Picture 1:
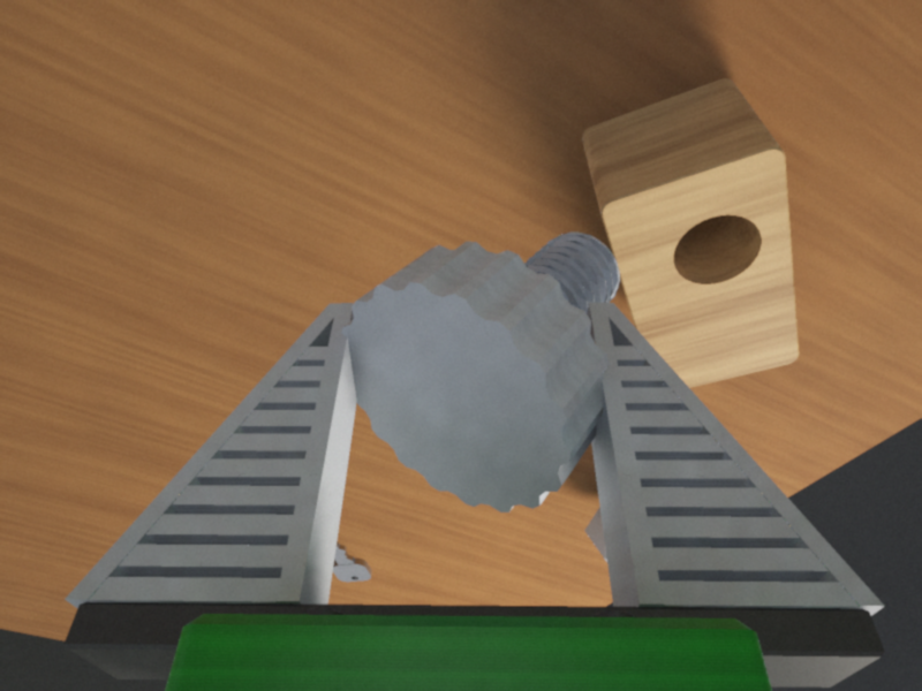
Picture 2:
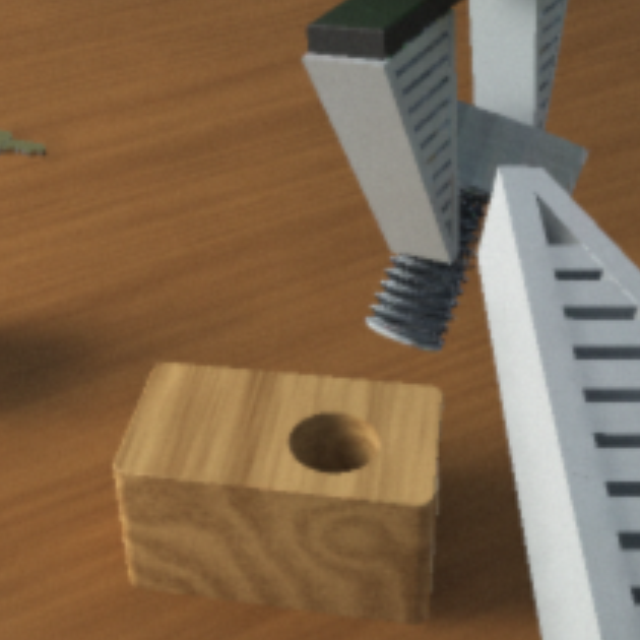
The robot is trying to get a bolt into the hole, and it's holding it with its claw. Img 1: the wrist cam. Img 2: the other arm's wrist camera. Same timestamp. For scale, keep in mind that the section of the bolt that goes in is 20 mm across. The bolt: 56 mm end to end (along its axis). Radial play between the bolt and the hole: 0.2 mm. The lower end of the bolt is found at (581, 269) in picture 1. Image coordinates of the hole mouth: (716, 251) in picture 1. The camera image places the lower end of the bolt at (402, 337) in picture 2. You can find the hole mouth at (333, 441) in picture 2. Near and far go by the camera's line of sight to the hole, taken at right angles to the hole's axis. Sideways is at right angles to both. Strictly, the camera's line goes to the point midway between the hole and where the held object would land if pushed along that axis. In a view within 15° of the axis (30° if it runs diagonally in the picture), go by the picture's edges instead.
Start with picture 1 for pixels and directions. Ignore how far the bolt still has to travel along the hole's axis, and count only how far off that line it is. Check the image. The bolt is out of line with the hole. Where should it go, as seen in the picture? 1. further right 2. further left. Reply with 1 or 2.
1

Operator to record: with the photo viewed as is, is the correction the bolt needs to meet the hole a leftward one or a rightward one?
Rightward

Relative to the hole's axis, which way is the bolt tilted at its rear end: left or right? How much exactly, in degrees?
left, 26 degrees

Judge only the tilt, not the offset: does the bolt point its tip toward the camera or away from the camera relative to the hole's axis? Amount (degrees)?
away, 21 degrees

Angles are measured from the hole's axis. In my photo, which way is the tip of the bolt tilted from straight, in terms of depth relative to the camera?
Away from the camera
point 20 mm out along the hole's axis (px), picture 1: (741, 305)
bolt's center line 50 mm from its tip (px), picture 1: (464, 387)
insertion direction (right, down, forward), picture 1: [0.02, -0.70, 0.72]
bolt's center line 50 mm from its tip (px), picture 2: (479, 141)
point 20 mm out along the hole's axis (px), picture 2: (333, 371)
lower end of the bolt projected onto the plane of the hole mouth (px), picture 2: (402, 362)
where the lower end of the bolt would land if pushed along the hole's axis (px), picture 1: (577, 250)
